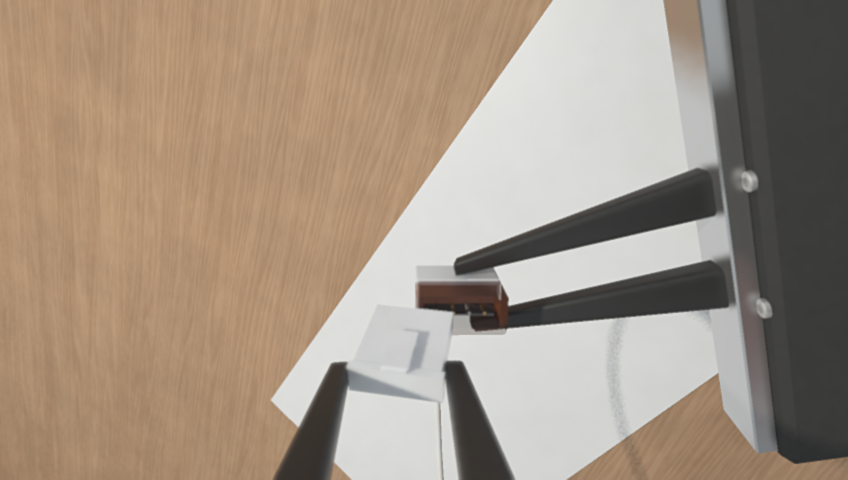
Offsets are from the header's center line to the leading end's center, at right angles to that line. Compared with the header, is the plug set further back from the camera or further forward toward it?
Further forward

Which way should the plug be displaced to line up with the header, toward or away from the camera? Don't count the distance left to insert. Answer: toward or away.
away

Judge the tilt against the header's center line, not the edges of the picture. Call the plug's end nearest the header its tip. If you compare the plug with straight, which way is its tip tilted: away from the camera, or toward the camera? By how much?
Toward the camera, 10 degrees

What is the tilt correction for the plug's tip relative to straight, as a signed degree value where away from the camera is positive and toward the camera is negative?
+10°

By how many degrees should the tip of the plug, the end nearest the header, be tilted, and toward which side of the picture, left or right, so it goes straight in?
14° to the left

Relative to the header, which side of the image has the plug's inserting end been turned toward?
Right

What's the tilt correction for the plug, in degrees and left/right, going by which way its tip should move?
14° left

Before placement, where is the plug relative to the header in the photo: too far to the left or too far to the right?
It's too far to the left.
